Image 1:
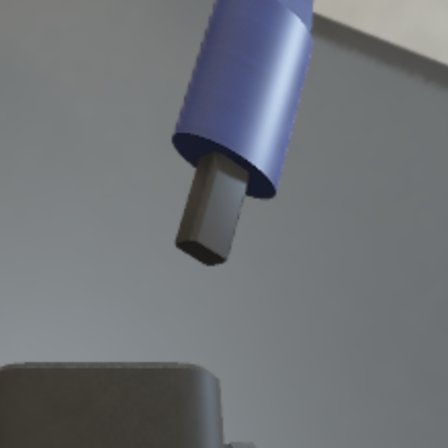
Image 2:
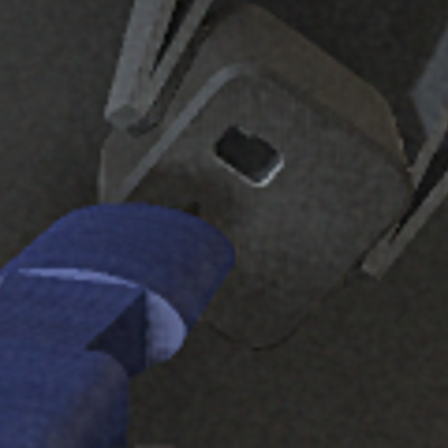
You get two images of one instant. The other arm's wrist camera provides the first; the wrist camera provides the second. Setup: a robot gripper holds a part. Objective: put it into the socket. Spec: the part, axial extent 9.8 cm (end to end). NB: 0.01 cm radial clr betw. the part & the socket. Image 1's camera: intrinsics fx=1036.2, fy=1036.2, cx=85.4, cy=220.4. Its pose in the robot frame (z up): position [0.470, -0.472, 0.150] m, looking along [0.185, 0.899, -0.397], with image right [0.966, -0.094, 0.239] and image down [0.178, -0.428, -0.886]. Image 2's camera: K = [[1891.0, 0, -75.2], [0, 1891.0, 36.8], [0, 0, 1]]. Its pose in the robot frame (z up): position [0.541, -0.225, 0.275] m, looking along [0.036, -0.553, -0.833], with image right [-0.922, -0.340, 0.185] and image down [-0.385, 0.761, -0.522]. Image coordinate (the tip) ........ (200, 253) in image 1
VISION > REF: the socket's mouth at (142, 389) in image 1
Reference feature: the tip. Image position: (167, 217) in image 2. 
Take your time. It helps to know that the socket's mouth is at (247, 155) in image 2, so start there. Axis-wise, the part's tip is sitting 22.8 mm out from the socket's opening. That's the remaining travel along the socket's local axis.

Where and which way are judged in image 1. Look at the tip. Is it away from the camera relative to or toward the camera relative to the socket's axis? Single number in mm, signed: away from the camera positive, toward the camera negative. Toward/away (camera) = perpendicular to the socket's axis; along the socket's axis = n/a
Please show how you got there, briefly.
Image 1: tip at (200, 253), socket at (142, 389)
Image 2: tip at (167, 217), socket at (247, 155)
Let g be the gap along the axis, d the offset away from image 1's camera, and s the offset to the right in image 1
s ≈ 8.9 mm
In image 1 it looks 19.7 mm out along the axis: 0.94 g - 0.34 d + 0.01 s = 19.7
In image 2 it looks -9.8 mm across the axis (right is positive): -0.76 d - 0.65 s = -9.8
Solving: g = 22.8 mm, d = 5.3 mm
Final answer: 5.3

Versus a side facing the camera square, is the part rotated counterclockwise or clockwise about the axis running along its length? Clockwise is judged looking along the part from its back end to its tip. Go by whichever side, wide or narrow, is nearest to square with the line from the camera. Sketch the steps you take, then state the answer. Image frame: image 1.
Across its tip, its midline runs from (181, 241) to (219, 264)
Square to the camera, that would run from (175, 246) to (225, 260)
So it's rolled about 35° counterclockwise
Final answer: Counterclockwise

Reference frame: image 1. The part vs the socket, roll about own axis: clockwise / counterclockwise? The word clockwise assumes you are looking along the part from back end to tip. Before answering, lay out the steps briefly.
Across its tip, its midline runs from (181, 241) to (219, 264)
Matched to the socket, that would run from (175, 246) to (226, 260)
So it's rolled about 36° counterclockwise
Final answer: Counterclockwise

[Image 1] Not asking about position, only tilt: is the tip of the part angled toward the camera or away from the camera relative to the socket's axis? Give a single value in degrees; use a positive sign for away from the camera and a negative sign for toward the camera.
2

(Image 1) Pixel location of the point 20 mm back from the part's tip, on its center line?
(231, 141)

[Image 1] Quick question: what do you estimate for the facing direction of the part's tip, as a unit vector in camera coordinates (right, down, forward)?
[-0.29, 0.86, -0.42]

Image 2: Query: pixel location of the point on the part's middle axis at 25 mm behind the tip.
(120, 269)

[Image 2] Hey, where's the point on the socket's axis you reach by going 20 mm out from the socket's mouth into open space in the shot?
(255, 224)

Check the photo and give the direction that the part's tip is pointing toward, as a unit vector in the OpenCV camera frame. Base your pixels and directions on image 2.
[0.31, -0.12, 0.94]

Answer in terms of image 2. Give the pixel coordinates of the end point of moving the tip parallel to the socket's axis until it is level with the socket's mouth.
(165, 139)

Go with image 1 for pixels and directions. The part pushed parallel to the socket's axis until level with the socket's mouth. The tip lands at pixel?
(209, 400)

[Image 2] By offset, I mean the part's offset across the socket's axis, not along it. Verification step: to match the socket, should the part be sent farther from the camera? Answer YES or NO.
YES

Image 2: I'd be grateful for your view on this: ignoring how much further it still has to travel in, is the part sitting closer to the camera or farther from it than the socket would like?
closer
